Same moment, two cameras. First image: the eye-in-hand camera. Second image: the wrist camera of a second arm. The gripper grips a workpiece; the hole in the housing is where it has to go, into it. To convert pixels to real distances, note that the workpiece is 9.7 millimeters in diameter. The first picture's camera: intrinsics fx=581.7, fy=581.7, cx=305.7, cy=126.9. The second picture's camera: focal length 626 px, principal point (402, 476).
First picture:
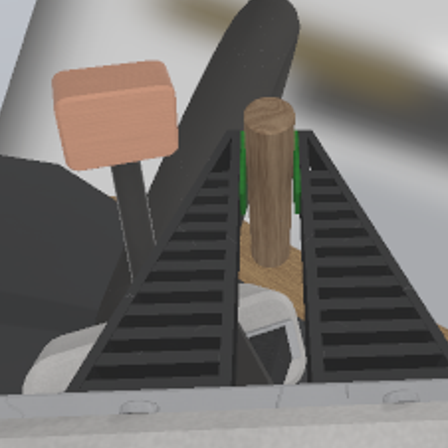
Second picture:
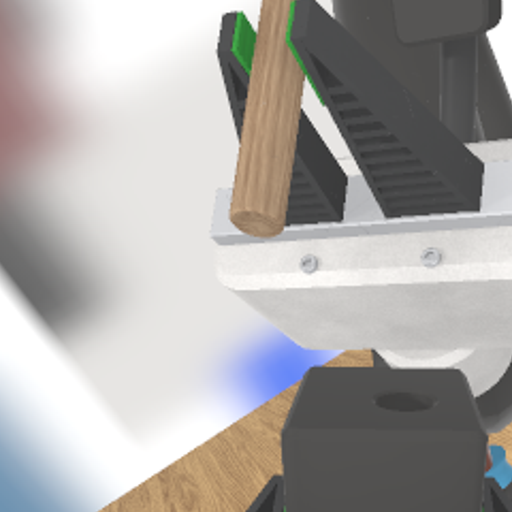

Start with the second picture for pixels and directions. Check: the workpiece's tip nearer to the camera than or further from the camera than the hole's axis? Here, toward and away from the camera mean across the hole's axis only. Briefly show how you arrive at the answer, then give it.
The second picture: tip at (256, 225), hole at (405, 399)
The first picture: tip at (270, 251), hole at (173, 364)
Let g be the gap along the axis, d the offset away from the second picture's camera, and s the offset to the right in the second picture
s ≈ -26.2 mm
In the second picture it looks 30.4 mm out along the axis: 0.94 g + 0.33 d + 0.04 s = 30.4
In the first picture it looks 19.6 mm out along the axis: 0.83 g - 0.55 d - 0.08 s = 19.6
Solving: g = 29.2 mm, d = 12.2 mm
Answer: further
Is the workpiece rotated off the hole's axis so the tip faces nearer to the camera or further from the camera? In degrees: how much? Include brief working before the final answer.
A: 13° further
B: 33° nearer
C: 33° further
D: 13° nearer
If it were straight, the workpiece would be seen about 85° from end-on
It's seen about 118° from end-on
Its tail end leans 118 - 85 = 33° further from the camera, so its tip points nearer to the camera
Answer: B
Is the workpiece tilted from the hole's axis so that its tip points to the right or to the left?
left
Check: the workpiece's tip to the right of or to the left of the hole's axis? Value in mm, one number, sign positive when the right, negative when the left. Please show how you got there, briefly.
Tip at (256, 225), hole at (405, 399)
Gap along the axis ≈ 28.9 mm
Pushed straight in, it lands at (267, 380)
Its miss has a component of 136.4 px to the left
Scale that way ≈ 5.21 px/mm
Offset = 136.4 / 5.21 = 26.2 mm
Answer: -26.2
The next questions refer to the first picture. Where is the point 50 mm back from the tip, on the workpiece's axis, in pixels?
(269, 114)
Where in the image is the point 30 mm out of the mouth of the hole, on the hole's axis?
(154, 260)
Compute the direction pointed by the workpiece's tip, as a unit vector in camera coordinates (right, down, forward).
[-0.04, 0.67, 0.74]
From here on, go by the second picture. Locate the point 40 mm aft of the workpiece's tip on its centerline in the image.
(285, 27)
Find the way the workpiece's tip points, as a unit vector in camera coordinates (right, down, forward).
[-0.10, 0.98, -0.14]
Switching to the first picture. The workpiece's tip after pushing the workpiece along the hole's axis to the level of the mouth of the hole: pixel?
(283, 352)
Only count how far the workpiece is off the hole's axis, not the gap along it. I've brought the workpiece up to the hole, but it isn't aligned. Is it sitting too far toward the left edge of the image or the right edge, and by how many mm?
The right edge, 28.5 mm
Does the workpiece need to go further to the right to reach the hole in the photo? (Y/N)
N
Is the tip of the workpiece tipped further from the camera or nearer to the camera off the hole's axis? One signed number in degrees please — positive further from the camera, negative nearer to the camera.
35
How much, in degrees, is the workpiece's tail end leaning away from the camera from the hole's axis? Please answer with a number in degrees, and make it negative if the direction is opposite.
-35
